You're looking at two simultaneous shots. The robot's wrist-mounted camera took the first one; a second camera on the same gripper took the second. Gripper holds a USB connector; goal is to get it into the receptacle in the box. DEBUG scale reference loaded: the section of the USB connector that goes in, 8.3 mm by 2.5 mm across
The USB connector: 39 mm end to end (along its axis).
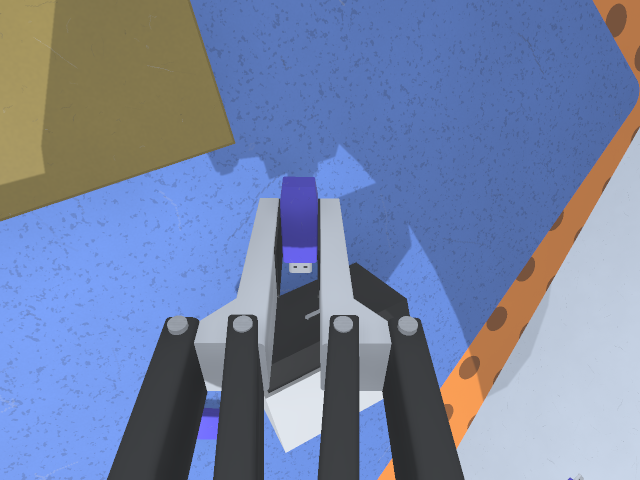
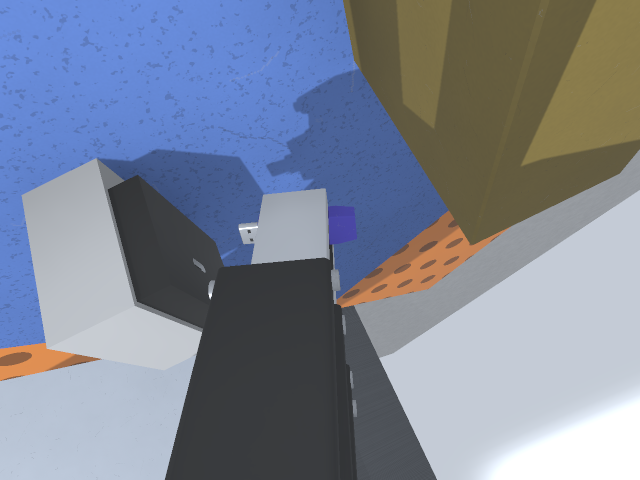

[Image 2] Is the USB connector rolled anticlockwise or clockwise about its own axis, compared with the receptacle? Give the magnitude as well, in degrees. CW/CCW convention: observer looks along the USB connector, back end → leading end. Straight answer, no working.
Clockwise, 26°
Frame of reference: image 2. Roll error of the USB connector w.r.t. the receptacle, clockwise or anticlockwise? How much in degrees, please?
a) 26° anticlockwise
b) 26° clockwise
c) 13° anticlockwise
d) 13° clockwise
b
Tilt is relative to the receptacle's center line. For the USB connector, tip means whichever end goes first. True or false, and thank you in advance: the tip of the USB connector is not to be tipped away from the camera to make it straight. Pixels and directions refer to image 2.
True
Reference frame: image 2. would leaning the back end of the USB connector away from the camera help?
yes
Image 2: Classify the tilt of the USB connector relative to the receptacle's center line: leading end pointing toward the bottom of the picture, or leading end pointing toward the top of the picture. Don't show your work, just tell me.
Up
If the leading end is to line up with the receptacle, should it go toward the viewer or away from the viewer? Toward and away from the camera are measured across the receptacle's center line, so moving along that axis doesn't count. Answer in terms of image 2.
Toward
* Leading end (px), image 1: [300, 270]
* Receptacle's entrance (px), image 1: [316, 313]
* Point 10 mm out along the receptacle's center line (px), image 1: [309, 290]
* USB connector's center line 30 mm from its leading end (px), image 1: [299, 204]
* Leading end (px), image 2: [241, 234]
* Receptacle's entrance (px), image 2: [199, 265]
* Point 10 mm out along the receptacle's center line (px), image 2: [226, 252]
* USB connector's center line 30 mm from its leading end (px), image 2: [329, 225]
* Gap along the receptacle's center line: 0.0171 m
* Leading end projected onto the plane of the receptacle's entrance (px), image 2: [195, 256]
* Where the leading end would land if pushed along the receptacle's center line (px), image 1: [311, 309]
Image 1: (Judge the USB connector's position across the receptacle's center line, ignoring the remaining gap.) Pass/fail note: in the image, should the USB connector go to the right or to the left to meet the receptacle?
To the right
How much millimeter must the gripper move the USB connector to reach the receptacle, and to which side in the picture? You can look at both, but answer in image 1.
1.2 mm to the right
